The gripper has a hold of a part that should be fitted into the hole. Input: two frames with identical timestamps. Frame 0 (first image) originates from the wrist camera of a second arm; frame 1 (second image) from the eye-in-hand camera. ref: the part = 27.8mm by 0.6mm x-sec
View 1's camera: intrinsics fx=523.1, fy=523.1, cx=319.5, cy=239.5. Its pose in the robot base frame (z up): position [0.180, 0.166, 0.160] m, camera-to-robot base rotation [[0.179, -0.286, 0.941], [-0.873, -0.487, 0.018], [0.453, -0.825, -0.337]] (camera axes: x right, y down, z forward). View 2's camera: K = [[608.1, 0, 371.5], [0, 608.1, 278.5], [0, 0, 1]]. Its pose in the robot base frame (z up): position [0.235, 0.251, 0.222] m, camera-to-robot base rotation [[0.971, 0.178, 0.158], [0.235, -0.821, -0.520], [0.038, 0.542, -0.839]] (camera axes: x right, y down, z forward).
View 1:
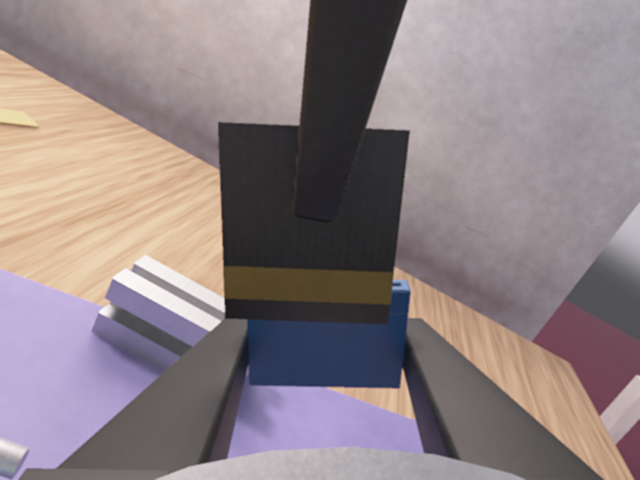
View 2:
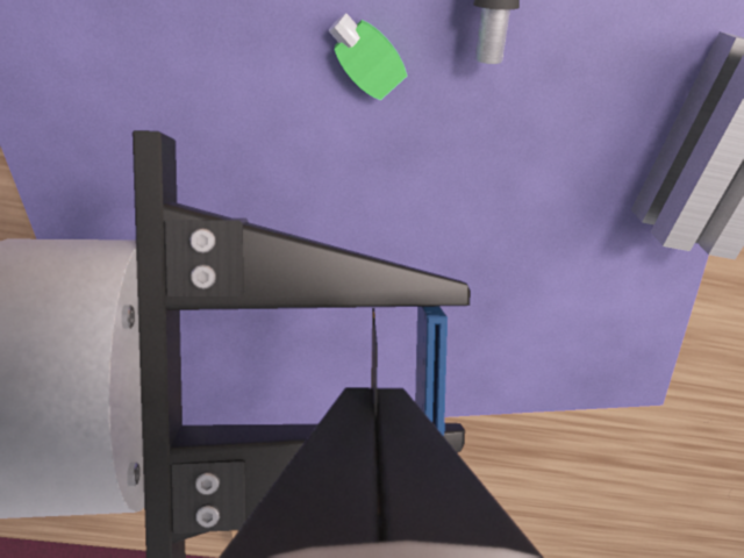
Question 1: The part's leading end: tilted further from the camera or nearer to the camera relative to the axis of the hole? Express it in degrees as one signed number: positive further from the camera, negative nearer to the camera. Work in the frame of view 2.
-1
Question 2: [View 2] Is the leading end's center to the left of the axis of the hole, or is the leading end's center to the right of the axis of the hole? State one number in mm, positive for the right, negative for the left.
-13
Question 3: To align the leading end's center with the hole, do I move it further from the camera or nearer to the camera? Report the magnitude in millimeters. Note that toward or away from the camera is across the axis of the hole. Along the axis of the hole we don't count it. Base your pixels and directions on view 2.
7 mm further
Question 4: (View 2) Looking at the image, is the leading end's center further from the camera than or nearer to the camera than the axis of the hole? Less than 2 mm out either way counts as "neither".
nearer
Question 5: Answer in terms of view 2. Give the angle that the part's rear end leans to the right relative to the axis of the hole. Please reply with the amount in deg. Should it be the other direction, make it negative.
0
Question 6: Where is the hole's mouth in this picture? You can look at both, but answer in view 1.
(328, 283)
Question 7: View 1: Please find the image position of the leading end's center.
(306, 320)
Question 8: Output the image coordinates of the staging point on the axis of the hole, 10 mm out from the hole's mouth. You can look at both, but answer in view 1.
(330, 236)
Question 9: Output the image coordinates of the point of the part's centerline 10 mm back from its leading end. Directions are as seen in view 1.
(308, 268)
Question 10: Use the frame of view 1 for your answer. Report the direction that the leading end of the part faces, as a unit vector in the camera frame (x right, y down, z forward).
[-0.04, 0.91, 0.41]
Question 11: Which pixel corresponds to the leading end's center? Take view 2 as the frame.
(372, 368)
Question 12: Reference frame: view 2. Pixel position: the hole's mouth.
(435, 385)
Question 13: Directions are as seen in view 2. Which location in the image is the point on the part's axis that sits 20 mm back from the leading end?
(374, 398)
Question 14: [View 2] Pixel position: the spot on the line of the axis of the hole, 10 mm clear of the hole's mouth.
(441, 399)
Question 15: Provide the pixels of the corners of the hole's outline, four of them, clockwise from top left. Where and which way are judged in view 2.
(435, 325), (439, 325), (436, 443), (431, 443)
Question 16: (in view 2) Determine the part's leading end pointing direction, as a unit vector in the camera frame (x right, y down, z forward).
[-0.02, -0.15, 0.99]
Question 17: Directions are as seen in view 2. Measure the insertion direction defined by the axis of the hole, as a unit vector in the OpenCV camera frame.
[-0.02, -0.13, 0.99]
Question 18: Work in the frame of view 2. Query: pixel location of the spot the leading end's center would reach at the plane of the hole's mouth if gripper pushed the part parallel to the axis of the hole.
(372, 367)
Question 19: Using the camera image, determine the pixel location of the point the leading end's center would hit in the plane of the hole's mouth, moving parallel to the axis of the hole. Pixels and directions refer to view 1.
(306, 323)
